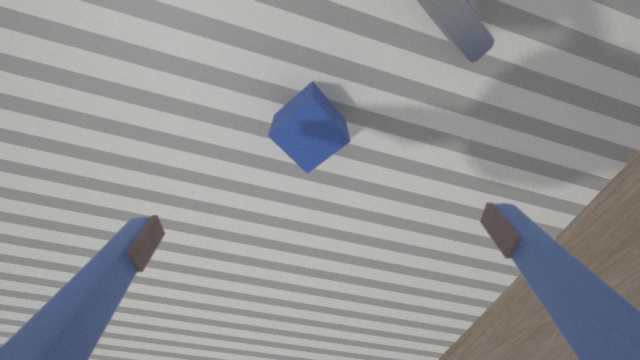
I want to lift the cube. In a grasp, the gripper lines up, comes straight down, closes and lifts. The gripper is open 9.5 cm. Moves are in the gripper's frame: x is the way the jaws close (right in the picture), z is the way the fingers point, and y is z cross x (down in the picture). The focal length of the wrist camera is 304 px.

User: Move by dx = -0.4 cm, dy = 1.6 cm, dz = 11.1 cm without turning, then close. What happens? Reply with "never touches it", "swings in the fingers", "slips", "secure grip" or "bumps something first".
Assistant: secure grip

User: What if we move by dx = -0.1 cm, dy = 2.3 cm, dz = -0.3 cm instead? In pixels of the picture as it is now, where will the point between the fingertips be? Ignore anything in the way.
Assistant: [320, 277]

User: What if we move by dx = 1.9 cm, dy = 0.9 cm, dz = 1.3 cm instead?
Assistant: [376, 209]

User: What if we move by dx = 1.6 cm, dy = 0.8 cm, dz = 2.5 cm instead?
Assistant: [362, 190]

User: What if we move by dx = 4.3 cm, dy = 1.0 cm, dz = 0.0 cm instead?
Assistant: [460, 237]
